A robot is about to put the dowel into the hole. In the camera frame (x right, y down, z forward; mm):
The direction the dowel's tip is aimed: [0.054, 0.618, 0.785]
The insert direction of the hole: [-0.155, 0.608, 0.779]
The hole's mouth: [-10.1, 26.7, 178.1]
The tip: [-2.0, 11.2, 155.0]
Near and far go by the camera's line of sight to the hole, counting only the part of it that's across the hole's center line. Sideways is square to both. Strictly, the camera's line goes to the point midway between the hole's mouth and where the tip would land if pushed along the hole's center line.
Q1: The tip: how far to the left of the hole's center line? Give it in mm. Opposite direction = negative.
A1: -4
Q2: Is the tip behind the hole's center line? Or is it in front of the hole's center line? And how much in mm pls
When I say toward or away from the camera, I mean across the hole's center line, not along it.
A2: in front, 1 mm
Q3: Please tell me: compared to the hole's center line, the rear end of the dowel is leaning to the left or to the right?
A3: left
